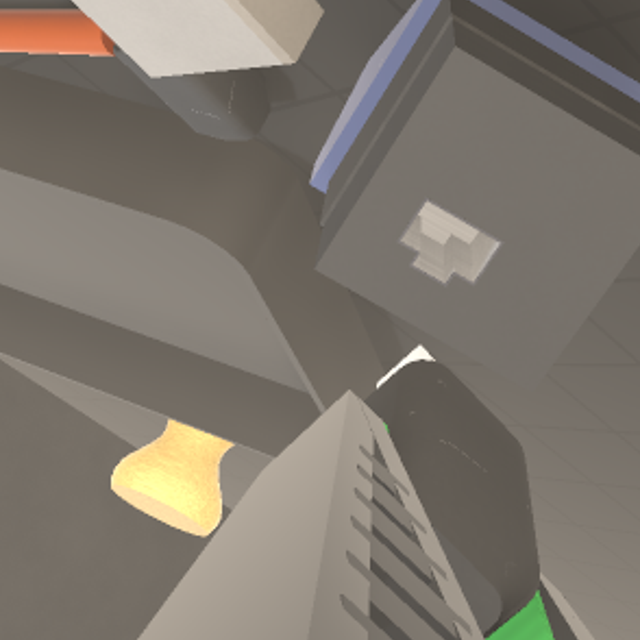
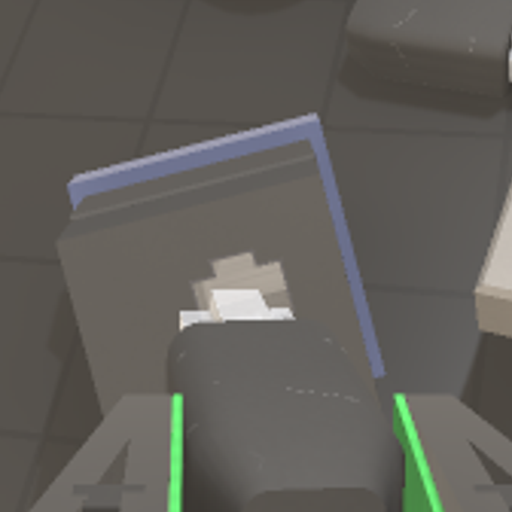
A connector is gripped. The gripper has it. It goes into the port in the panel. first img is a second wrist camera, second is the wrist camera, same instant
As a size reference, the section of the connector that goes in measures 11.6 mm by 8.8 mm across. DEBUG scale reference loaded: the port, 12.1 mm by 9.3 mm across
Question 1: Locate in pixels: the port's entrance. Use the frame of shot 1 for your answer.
[450, 242]
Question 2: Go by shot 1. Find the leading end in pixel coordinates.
[434, 399]
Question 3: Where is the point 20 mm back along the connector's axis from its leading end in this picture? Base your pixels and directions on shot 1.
[430, 466]
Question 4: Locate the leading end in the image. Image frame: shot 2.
[233, 338]
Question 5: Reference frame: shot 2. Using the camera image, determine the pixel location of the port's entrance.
[242, 297]
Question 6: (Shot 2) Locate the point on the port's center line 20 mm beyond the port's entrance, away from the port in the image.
[242, 333]
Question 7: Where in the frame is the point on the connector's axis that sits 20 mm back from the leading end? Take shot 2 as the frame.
[260, 409]
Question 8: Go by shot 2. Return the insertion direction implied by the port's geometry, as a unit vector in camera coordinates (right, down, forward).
[0.04, -0.08, 1.00]
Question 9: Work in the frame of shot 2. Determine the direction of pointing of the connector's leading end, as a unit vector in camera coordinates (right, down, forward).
[-0.09, -0.16, 0.98]
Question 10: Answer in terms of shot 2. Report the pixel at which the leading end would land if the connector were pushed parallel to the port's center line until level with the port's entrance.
[236, 265]
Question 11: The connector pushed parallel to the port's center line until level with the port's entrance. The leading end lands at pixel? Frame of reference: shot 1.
[432, 266]
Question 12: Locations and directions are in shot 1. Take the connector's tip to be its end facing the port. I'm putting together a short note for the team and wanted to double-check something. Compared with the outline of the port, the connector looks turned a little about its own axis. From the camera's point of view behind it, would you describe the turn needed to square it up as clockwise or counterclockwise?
Counterclockwise
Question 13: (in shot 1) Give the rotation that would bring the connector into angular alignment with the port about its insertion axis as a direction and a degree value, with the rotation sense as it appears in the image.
anticlockwise 15 deg
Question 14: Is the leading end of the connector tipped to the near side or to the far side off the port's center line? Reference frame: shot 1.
far side
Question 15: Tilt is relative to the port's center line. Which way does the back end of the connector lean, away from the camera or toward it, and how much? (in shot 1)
Toward the camera, 9 degrees.
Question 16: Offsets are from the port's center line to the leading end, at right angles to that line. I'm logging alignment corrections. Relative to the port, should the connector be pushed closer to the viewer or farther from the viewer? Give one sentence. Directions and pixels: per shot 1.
It should be pushed closer to the viewer.
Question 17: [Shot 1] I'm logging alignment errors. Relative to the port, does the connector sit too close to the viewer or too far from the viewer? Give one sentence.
It sits too far from the viewer.
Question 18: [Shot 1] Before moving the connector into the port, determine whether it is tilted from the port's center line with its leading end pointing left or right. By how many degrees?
right, 1°
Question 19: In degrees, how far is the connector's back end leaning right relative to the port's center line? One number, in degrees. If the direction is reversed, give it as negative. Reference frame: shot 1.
-1
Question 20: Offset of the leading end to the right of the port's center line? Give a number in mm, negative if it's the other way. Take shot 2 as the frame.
-0.9
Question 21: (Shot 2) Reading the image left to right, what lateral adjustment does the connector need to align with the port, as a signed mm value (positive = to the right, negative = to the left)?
+0.9 mm
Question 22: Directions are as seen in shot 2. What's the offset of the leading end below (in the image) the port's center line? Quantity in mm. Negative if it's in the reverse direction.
-4.4
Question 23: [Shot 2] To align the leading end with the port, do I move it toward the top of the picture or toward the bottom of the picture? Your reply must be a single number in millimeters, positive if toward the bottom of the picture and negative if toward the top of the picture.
4.4
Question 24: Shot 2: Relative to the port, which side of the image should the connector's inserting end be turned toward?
Right
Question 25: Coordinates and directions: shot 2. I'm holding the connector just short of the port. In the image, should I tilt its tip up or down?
Down
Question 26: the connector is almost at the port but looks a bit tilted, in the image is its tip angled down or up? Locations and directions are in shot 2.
its tip is angled up.
